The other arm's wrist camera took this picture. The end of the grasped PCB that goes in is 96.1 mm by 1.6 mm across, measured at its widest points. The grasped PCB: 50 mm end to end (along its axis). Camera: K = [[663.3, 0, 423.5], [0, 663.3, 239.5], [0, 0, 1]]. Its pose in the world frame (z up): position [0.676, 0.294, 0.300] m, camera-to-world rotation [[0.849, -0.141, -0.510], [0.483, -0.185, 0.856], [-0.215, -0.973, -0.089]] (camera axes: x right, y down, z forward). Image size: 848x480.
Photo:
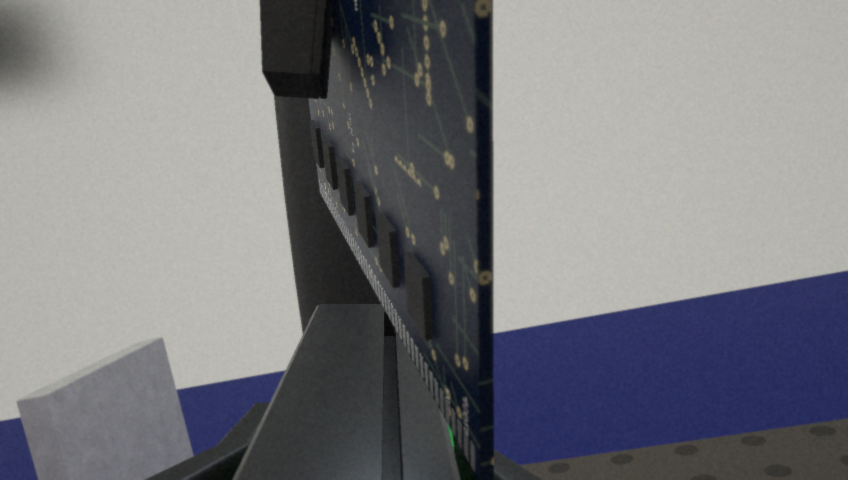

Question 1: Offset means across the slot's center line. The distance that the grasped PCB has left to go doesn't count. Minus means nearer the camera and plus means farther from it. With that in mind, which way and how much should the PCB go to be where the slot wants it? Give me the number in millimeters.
-7.8 mm

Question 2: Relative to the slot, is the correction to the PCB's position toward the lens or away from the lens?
Toward the lens

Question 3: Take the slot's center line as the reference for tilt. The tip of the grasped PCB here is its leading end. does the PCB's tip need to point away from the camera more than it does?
no

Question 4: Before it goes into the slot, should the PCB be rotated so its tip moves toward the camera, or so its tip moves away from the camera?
It should be rotated so its tip moves toward the camera.

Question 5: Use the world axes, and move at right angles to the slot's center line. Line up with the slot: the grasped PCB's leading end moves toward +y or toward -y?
-y

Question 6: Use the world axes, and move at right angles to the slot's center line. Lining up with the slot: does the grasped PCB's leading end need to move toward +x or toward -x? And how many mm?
6.3 mm +x

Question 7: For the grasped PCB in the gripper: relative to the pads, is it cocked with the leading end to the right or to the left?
Right

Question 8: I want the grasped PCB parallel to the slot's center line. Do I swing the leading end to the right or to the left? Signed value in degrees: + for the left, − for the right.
4

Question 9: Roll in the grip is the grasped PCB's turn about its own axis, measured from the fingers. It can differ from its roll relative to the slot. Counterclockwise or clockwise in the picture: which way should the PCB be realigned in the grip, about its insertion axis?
clockwise

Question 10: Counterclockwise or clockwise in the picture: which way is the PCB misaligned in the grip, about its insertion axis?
counterclockwise

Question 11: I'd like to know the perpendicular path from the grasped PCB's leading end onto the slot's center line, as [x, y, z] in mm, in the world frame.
[6.3, -5.1, -0.9]

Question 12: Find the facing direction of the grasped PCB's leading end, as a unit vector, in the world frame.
[-0.31, 0.22, -0.93]

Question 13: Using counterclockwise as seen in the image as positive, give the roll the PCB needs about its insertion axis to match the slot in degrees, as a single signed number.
-15

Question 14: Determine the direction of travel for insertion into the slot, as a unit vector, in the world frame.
[-0.21, -0.09, -0.97]
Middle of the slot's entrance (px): (390, 377)
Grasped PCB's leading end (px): (375, 285)
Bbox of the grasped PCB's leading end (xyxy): [321, 195, 485, 469]
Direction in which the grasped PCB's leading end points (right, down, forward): [0.05, 0.90, 0.43]
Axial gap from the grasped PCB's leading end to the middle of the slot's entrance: 13.9 mm
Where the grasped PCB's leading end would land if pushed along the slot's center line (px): (375, 363)
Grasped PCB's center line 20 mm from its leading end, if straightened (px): (375, 168)
